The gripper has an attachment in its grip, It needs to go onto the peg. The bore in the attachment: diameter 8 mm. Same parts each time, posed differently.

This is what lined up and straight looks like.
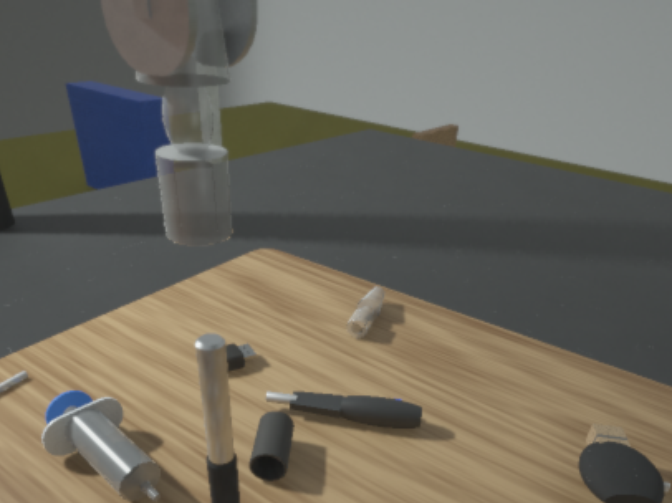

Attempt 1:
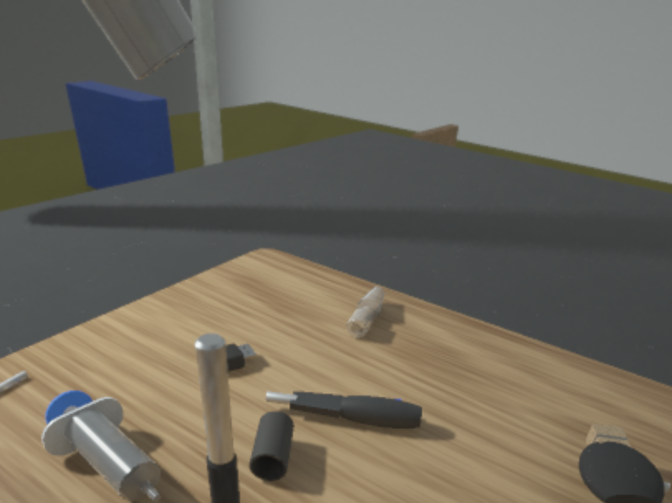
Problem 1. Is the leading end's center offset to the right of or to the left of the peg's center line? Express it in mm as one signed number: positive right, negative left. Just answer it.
-2.7

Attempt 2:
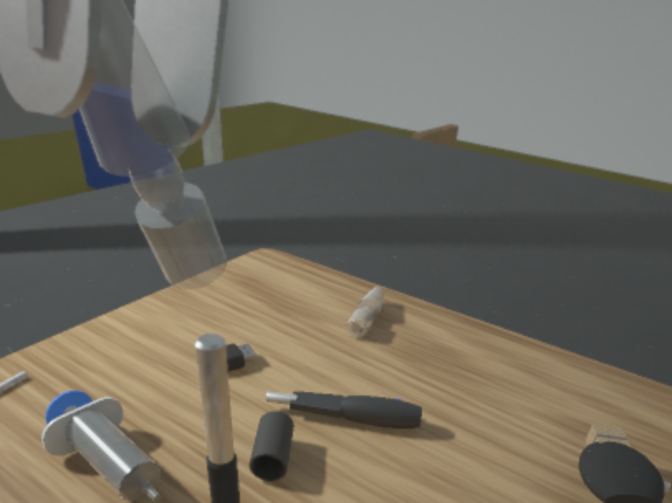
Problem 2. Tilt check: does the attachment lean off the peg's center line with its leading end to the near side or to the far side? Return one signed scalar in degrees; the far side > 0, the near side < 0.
17.1
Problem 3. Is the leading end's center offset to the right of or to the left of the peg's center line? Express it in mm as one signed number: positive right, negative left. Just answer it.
-1.4

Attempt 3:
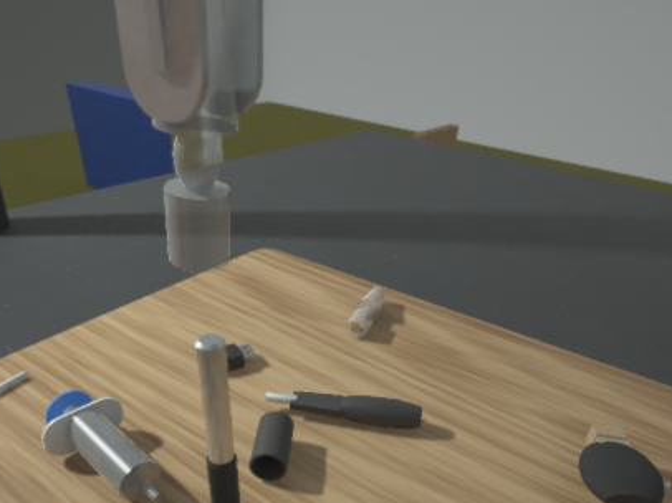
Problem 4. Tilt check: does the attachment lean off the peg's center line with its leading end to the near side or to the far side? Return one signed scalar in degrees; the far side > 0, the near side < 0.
3.3
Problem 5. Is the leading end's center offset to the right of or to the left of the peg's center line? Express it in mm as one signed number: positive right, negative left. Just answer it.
-0.6

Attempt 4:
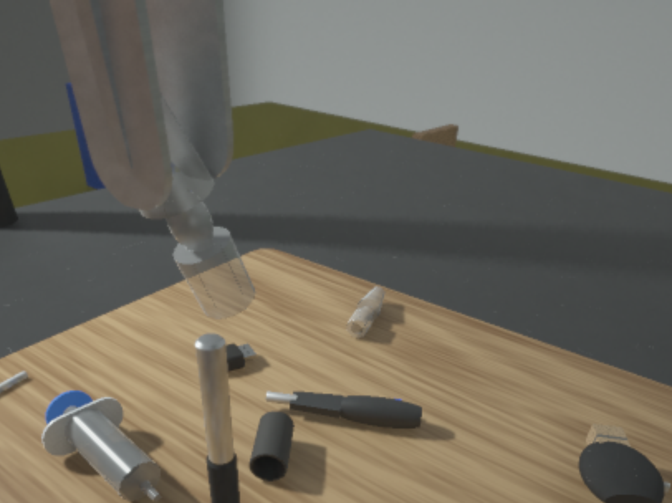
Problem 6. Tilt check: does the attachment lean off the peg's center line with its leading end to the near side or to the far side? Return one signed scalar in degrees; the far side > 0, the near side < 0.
7.9
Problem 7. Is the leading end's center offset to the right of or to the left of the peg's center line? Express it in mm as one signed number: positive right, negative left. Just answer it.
5.7

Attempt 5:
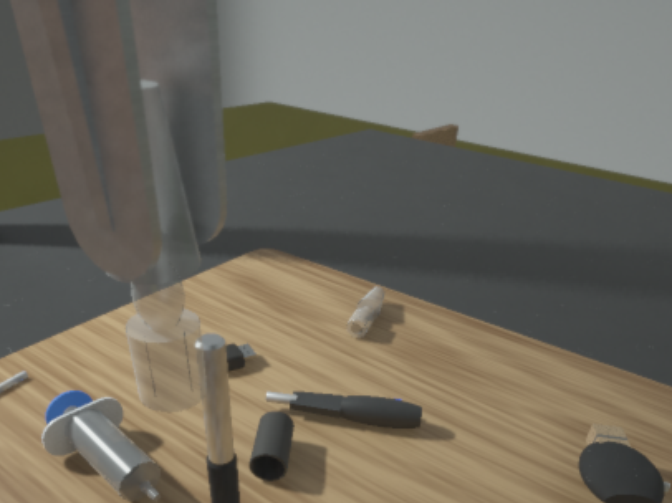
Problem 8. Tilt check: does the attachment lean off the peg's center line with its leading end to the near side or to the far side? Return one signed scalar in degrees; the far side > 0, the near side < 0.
0.0
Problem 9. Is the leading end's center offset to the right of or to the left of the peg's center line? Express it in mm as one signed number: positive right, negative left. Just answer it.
-9.7

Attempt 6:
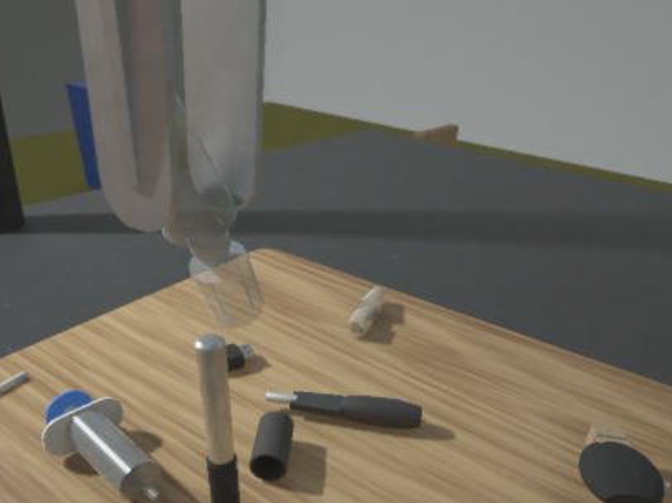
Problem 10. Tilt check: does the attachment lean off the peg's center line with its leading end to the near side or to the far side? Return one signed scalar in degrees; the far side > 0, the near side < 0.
18.4
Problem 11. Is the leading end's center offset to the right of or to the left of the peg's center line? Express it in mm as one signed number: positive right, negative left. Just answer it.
7.9

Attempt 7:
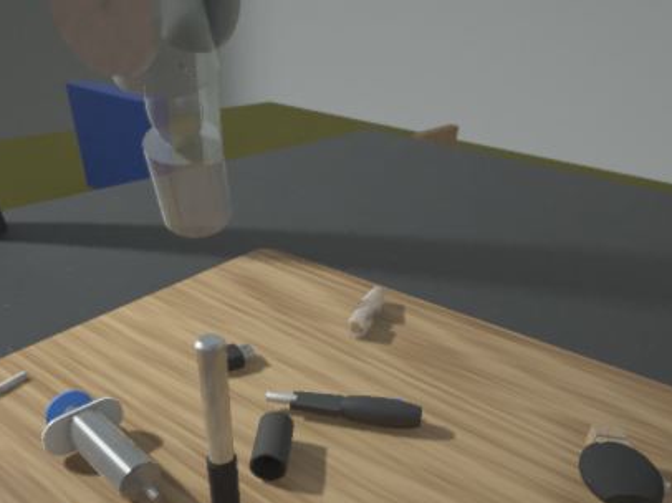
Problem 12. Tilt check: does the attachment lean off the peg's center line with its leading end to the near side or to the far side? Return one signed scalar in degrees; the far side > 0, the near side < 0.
20.7
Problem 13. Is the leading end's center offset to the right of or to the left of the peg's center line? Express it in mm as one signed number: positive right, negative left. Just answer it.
0.1
